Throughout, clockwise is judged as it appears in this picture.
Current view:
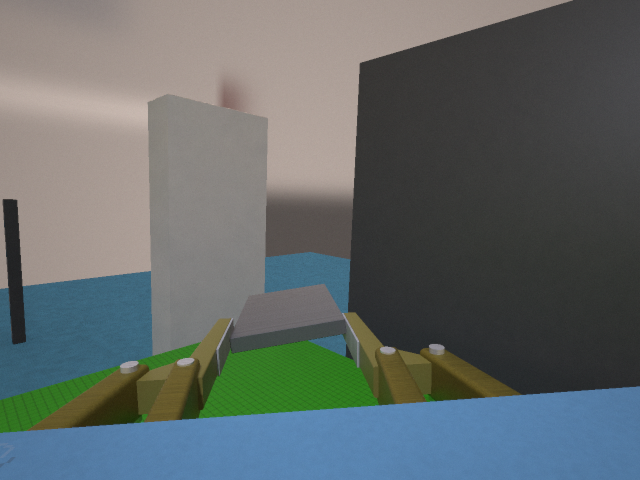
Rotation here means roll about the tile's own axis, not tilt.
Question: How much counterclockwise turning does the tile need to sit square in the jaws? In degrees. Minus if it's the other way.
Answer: -7

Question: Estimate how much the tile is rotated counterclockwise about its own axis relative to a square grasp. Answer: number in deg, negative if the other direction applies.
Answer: 7
